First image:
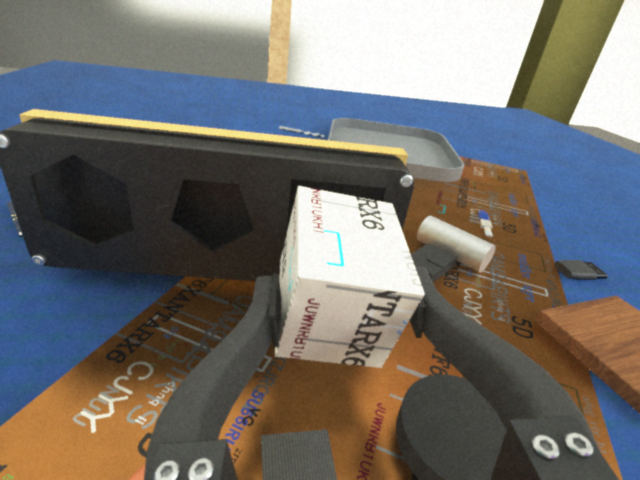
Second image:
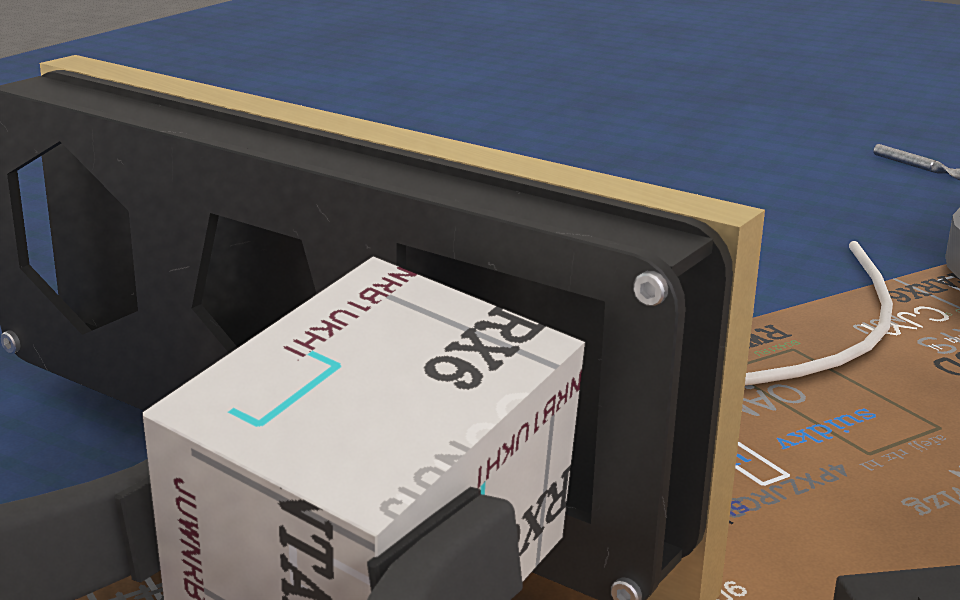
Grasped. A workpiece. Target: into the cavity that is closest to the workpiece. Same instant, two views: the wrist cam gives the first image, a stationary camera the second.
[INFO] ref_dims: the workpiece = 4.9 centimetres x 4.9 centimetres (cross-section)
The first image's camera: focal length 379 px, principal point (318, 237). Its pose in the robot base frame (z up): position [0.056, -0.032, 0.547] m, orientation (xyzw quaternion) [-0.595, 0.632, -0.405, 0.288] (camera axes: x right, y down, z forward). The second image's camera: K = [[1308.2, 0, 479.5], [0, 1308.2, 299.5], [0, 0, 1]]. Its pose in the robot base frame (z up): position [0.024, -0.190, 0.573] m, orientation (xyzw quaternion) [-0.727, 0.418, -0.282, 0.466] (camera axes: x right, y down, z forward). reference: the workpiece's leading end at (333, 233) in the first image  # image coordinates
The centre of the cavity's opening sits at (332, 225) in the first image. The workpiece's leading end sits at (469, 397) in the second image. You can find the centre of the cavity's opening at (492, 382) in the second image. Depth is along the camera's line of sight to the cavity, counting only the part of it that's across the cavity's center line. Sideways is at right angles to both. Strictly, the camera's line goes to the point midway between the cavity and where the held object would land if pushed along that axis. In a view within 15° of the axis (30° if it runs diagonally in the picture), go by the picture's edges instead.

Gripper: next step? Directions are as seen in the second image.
Tilt the workpiece's back end 6° toward the top of the picture and 4° nearer to the camera, pivoting on its leading end. Twist it 7° anticlockwise, as seen from its back end. Then guide it straight in.
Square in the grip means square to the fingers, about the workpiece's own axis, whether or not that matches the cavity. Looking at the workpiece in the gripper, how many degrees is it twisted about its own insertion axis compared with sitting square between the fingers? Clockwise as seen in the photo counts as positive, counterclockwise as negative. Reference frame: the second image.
16°
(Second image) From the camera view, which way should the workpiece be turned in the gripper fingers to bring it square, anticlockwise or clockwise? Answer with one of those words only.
anticlockwise
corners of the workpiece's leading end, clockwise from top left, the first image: (298, 185), (392, 203), (362, 272), (280, 259)
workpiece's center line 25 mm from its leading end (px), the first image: (337, 264)
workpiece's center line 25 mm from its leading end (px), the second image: (396, 461)
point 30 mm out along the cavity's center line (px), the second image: (404, 440)
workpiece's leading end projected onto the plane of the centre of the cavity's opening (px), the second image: (492, 382)
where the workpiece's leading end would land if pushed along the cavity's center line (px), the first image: (332, 225)
